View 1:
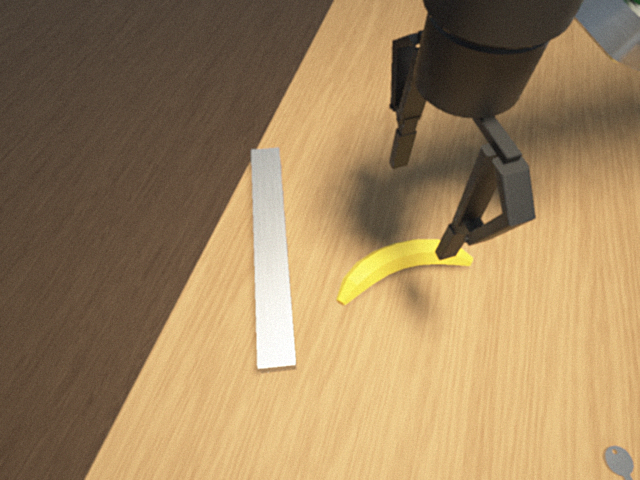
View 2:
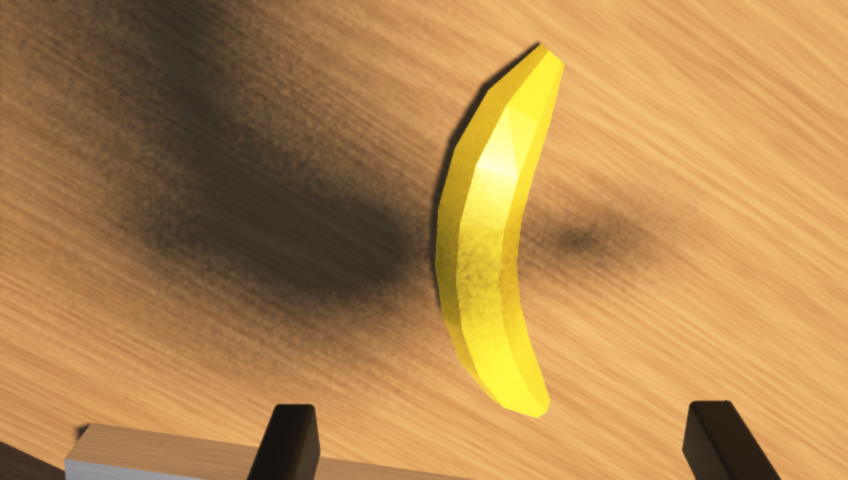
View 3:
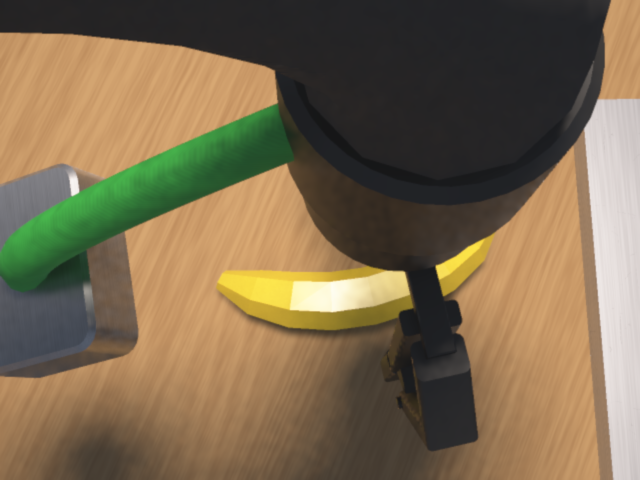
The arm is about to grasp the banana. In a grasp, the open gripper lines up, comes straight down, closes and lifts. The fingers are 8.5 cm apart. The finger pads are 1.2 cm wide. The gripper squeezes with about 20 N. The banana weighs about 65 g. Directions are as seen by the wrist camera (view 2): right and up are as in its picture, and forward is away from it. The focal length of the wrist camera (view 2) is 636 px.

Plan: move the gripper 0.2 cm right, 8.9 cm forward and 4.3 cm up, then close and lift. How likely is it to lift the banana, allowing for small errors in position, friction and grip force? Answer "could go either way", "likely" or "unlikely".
likely

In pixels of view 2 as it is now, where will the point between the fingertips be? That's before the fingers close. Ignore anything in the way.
(476, 242)

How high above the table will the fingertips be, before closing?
0.9 cm
